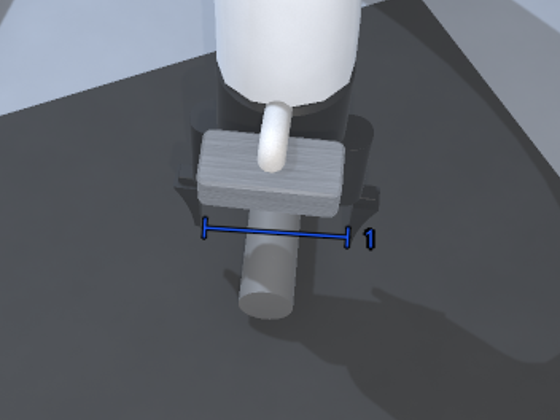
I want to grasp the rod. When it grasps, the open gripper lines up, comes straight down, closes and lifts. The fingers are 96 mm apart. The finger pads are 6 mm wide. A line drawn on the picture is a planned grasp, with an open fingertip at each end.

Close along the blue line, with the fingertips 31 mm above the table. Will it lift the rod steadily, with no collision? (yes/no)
no
